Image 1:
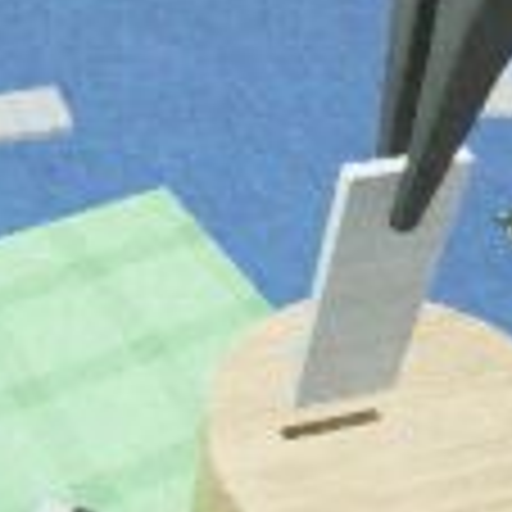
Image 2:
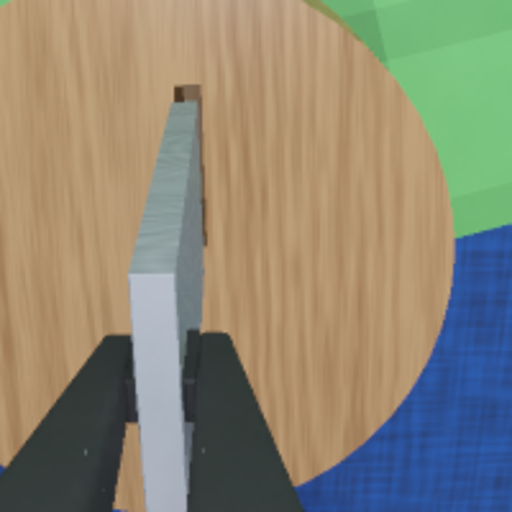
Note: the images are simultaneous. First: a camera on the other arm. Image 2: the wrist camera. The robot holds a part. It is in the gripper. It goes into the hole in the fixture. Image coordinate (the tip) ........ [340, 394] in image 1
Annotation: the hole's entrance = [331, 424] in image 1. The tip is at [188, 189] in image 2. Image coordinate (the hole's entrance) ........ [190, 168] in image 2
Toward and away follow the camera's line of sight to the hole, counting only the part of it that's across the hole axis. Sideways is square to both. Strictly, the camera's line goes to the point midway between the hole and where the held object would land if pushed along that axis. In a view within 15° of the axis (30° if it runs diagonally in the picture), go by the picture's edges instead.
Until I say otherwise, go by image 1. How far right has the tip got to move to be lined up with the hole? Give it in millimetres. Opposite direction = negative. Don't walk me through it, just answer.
0.0
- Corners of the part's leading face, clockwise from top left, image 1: [286, 398], [386, 378], [393, 390], [292, 410]
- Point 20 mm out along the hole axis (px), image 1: [343, 384]
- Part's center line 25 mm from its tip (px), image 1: [356, 339]
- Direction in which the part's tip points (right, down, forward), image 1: [-0.04, 0.67, 0.74]
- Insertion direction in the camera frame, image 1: [-0.04, 0.67, 0.74]
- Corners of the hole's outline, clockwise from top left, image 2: [173, 85], [201, 84], [207, 247], [181, 248]
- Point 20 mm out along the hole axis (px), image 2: [186, 196]
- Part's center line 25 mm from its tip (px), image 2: [182, 231]
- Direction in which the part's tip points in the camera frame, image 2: [0.00, -0.20, 0.98]
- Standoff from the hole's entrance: 15.1 mm
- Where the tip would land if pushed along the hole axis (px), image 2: [191, 168]
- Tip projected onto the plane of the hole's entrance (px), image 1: [331, 424]

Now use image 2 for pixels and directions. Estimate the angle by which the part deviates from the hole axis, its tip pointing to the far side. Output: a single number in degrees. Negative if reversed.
0

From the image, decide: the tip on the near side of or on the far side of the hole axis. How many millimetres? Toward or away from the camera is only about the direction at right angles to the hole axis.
0.0 mm
